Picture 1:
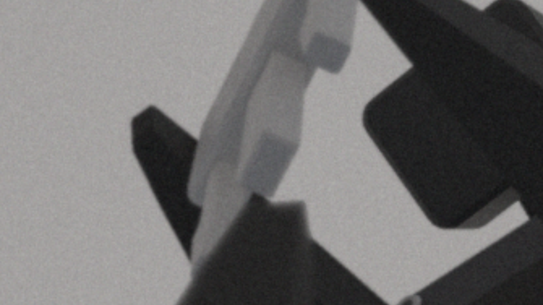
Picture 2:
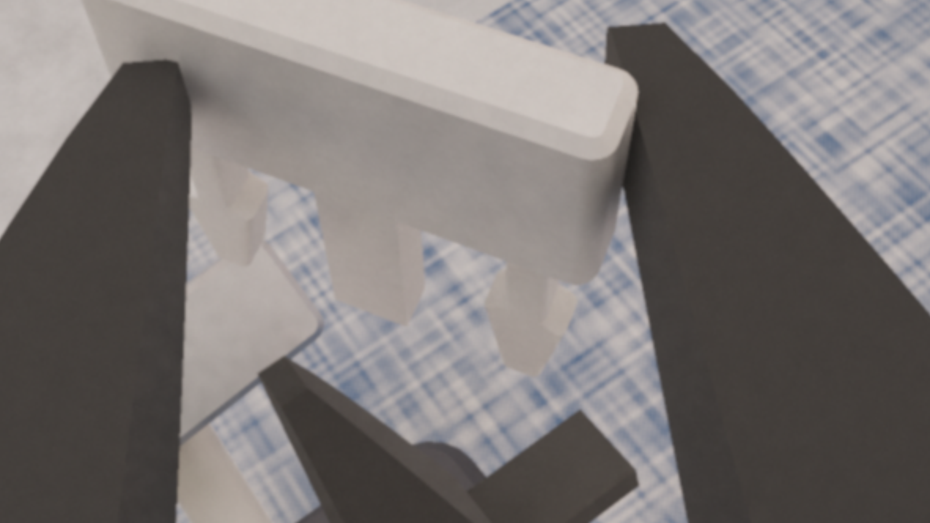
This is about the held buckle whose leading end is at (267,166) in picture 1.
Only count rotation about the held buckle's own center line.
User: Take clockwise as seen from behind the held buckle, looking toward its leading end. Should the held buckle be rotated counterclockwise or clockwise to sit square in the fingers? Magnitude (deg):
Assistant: 27° counterclockwise

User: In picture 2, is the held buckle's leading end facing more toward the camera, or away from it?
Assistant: Away

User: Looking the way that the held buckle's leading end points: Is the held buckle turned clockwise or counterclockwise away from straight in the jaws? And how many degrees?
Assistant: 27° clockwise

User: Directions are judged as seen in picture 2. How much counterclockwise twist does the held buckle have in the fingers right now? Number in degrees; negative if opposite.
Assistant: -27

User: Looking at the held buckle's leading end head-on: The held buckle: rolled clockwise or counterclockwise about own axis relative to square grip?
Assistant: Counterclockwise
